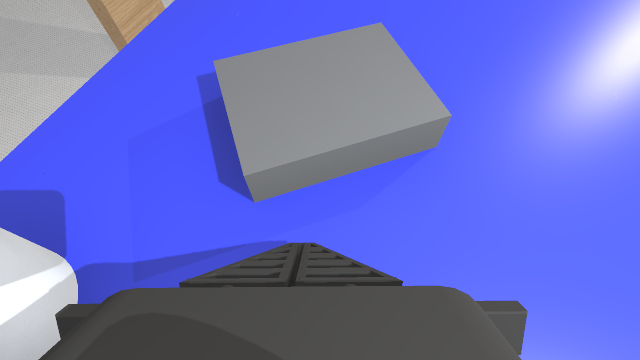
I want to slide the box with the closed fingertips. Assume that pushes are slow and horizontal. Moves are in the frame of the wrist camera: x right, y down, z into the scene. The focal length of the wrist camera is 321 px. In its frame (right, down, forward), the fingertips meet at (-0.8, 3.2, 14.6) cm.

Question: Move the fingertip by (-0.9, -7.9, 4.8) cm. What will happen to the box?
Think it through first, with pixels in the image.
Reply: The push goes from (302, 249) to (292, 101).
In the image, it goes mostly up.
The center of mass is at (324, 103). Projected to the push's height, it's at (324, 98).
The push's line passes left of the center of mass.
Pushing up, left of the center of mass, turns it clockwise.
Answer: It slides, and turns clockwise by about 25° (seen from above).

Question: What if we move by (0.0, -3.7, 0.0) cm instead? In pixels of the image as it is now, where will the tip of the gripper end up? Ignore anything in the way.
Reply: (302, 168)
